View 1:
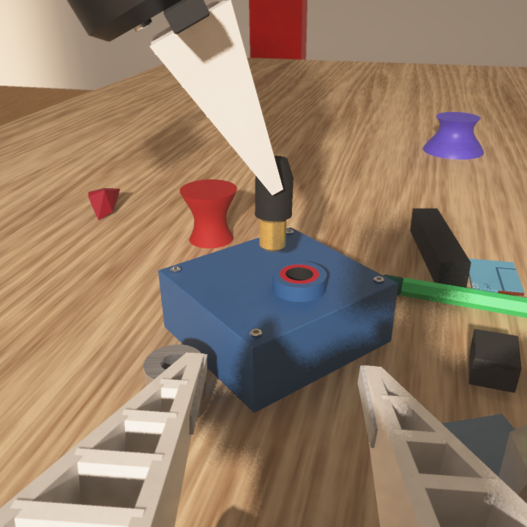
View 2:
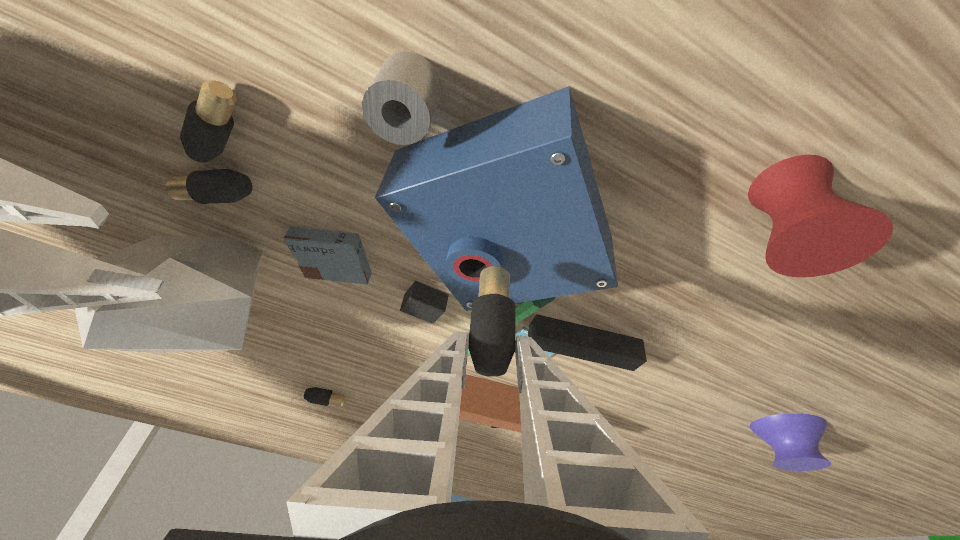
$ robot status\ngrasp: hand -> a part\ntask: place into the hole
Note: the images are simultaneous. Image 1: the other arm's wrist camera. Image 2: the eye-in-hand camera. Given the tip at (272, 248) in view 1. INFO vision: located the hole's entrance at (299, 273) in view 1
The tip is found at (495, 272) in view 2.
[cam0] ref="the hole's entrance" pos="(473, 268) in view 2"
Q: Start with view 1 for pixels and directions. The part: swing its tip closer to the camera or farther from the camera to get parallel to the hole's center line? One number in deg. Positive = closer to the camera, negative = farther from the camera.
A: -3.9
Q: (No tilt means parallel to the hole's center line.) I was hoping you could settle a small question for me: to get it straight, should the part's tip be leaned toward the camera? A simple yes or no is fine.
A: No
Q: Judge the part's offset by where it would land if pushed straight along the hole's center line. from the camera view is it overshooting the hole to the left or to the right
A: to the left
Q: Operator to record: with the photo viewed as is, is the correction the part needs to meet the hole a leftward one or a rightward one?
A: Rightward
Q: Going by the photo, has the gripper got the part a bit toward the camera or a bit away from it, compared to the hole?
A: A bit away from the camera, 6 mm.
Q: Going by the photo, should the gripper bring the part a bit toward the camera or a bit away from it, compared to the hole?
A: A bit toward the camera, 6 mm.
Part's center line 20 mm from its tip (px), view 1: (273, 200)
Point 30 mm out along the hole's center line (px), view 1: (301, 202)
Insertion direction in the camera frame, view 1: [0.01, 0.88, 0.48]
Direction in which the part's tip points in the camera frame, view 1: [-0.02, 0.91, 0.42]
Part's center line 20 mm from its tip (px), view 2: (493, 322)
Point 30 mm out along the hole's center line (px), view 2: (461, 337)
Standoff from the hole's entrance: 8 mm
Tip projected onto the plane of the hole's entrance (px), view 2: (497, 255)
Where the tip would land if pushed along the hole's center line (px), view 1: (272, 265)
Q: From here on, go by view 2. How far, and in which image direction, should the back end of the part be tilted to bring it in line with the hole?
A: 3.7° to the left
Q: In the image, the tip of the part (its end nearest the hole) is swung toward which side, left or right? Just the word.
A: left
